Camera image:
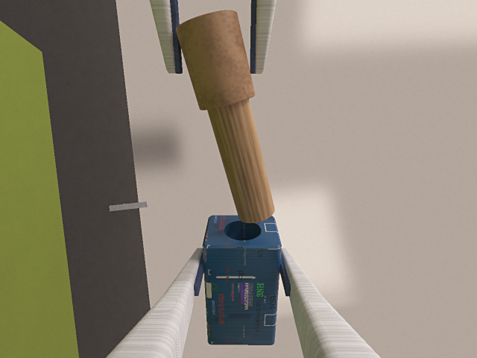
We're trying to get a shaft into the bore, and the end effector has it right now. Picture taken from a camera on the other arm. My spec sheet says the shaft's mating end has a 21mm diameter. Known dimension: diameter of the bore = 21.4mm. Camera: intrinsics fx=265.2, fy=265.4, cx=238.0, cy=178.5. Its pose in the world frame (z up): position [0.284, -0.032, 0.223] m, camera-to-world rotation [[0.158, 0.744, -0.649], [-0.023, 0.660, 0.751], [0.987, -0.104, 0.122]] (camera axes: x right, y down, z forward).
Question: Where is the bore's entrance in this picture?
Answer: (242, 229)
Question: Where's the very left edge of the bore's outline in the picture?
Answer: (224, 229)
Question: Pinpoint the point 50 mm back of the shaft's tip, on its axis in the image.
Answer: (233, 126)
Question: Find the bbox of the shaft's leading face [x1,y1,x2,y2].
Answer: [238, 203, 274, 223]
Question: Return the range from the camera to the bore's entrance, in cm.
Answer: 15.6 cm
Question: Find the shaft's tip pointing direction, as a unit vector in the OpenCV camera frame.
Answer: [0.25, 0.90, 0.35]
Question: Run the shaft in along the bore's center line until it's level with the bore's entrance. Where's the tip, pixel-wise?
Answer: (256, 228)
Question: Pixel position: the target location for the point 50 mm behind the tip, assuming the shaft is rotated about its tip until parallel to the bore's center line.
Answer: (259, 123)
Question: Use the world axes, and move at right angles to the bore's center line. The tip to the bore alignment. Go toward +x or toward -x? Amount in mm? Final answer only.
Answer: 0 mm
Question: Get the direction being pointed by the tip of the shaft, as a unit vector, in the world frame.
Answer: [0.48, 0.86, 0.20]
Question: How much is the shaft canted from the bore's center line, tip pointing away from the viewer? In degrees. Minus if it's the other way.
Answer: 1
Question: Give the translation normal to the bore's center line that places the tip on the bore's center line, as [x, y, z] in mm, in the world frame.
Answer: [-0.3, -0.3, -7.8]
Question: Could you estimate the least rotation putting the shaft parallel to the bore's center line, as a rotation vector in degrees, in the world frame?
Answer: [-13, 7, 2]
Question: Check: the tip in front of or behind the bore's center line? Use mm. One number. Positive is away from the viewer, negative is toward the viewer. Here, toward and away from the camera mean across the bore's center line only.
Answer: 1
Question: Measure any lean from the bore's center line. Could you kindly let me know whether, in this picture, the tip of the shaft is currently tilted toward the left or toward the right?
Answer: The tip is tilted toward the right.
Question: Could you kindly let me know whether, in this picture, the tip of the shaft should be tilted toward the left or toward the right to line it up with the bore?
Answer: The tip should be tilted toward the left.
